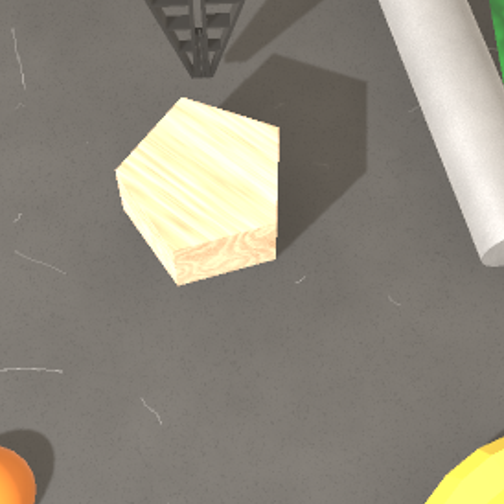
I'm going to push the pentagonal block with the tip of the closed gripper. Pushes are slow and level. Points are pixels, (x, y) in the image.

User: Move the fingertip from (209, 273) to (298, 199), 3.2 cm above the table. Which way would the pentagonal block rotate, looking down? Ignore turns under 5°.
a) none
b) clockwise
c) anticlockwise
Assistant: c
